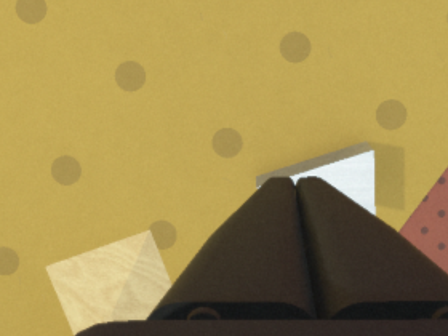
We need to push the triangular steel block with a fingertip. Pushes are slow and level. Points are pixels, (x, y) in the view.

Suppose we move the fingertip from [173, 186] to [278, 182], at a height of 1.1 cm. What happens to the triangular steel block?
It slides along with almost no turn.
